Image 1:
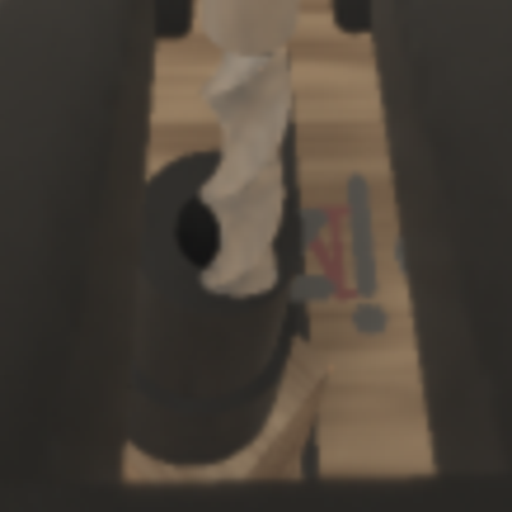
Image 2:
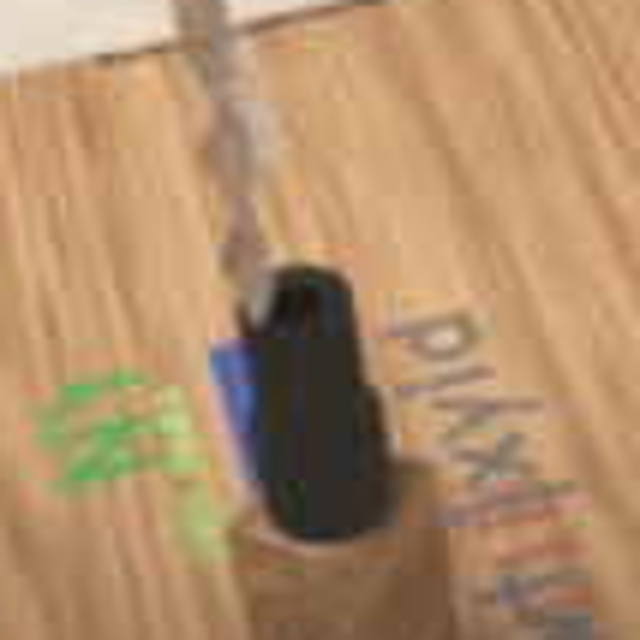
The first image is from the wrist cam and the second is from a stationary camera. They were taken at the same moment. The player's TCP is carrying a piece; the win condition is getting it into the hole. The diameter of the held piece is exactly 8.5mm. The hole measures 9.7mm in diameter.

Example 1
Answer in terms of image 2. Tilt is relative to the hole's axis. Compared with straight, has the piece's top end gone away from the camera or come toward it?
Away
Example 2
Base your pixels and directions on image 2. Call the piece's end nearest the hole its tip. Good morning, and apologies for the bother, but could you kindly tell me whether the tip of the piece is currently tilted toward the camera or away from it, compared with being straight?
Toward
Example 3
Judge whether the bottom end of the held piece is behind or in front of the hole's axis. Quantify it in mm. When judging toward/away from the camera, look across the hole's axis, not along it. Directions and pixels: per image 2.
2.4 mm in front
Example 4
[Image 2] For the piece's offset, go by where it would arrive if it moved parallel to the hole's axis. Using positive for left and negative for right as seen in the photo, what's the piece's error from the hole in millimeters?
+6.4 mm
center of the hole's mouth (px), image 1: (217, 230)
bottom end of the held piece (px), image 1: (237, 278)
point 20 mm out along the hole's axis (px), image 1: (232, 152)
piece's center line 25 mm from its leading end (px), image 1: (242, 177)
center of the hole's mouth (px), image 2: (294, 302)
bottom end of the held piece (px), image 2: (255, 308)
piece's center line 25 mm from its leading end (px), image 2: (232, 186)
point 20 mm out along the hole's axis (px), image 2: (276, 211)
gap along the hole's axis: 2.3 mm
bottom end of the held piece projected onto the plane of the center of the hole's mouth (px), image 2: (257, 319)
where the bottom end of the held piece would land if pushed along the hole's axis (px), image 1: (236, 287)
